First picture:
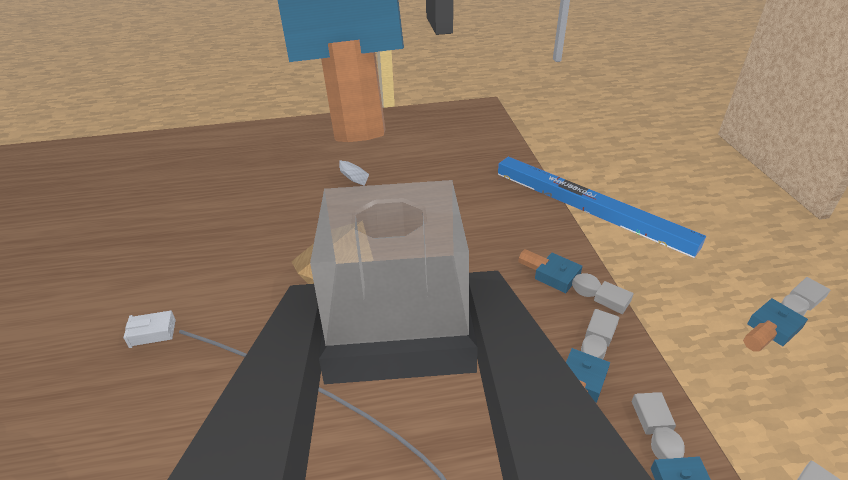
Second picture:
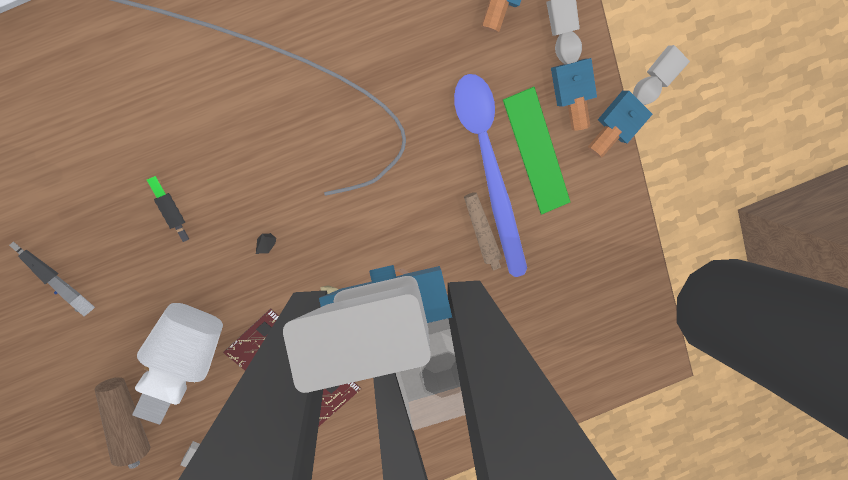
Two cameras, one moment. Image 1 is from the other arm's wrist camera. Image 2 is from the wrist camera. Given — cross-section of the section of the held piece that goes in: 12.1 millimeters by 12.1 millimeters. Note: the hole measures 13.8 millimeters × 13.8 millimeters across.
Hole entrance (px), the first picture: (389, 216)
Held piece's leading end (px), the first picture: (360, 136)
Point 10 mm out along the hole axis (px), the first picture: (385, 172)
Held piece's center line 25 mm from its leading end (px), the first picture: (344, 28)
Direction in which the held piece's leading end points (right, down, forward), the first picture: [0.11, 0.93, 0.35]
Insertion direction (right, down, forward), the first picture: [0.04, 0.84, 0.54]
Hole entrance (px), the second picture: (445, 376)
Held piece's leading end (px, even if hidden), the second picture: (399, 290)
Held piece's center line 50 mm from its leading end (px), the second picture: (383, 309)
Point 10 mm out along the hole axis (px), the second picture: (449, 390)
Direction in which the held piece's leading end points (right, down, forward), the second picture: [0.02, 0.03, 1.00]
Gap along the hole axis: 4.7 mm
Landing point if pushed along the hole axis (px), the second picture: (398, 286)
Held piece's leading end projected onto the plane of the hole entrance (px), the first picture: (362, 154)

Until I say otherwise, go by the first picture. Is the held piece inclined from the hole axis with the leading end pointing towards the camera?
Yes

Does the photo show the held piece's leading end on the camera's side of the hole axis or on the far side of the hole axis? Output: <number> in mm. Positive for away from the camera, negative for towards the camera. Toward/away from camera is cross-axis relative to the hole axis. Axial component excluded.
31.8

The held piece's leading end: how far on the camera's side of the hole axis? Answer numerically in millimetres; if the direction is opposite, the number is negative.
-31.8

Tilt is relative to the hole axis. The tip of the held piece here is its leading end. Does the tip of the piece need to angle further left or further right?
Further left

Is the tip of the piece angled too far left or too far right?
Too far right
